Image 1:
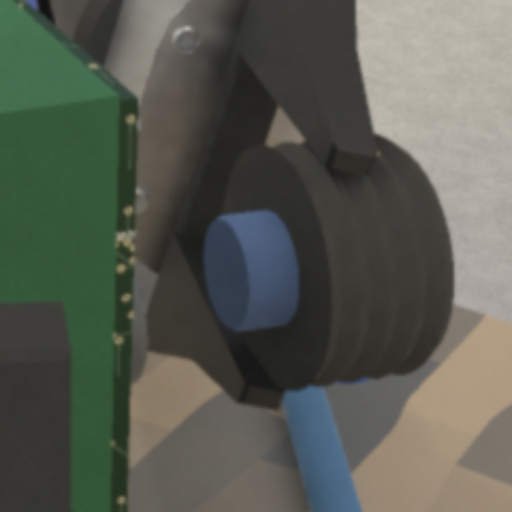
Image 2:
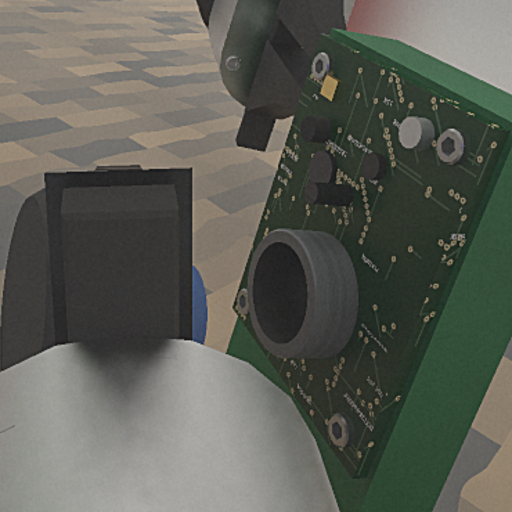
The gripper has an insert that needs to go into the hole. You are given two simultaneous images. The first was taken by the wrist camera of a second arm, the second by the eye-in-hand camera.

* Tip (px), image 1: x=225, y=274
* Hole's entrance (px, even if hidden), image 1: x=116, y=306
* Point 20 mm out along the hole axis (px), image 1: x=236, y=283
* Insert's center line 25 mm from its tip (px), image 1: x=369, y=254
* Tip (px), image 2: x=186, y=315
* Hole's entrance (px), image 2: x=278, y=292
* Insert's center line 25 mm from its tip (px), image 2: x=44, y=309
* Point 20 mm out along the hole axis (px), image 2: x=182, y=289
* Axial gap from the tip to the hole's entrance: 21.1 mm
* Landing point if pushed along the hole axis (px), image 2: x=290, y=316
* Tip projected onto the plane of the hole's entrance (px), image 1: x=101, y=297

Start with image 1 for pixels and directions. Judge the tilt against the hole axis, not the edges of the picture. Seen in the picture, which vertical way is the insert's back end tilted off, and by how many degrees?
Down, 3°

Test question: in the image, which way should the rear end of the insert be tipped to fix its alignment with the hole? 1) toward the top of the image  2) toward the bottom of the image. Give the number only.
1

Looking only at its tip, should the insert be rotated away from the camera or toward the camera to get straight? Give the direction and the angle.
Toward the camera, 2°

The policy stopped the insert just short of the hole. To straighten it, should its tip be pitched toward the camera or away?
Its tip should be pitched toward the camera.

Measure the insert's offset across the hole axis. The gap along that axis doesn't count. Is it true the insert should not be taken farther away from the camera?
Yes

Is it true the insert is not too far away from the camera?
No
